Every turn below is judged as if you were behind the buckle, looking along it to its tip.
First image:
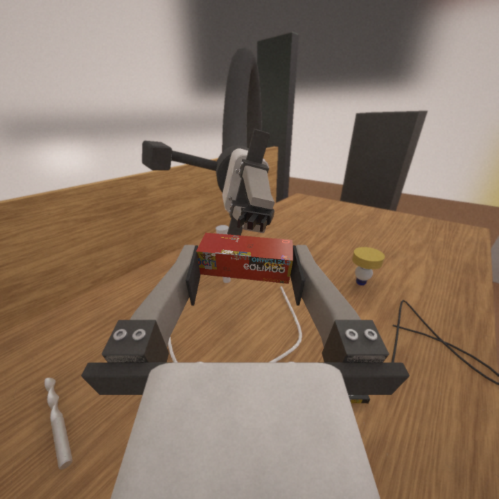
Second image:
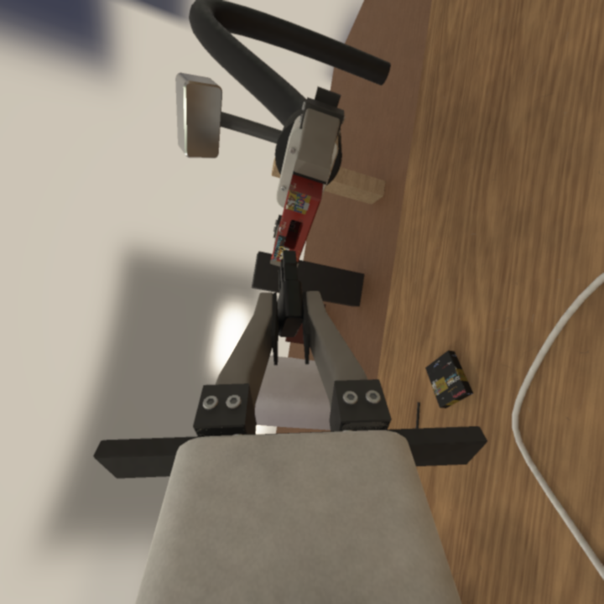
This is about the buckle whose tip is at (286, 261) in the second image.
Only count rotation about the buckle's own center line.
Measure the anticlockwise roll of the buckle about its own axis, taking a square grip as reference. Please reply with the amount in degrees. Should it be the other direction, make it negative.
-10
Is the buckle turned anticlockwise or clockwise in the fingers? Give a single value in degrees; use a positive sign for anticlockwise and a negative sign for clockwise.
-10
